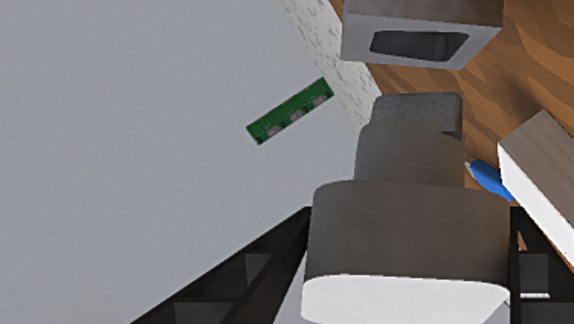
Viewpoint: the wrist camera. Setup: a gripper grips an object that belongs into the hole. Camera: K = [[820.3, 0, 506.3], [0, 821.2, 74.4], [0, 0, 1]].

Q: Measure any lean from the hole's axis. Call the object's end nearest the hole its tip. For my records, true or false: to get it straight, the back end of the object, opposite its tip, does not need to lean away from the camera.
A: False
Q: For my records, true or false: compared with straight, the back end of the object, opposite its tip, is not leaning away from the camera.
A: True
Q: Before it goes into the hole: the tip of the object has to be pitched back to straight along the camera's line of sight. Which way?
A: Toward the lens
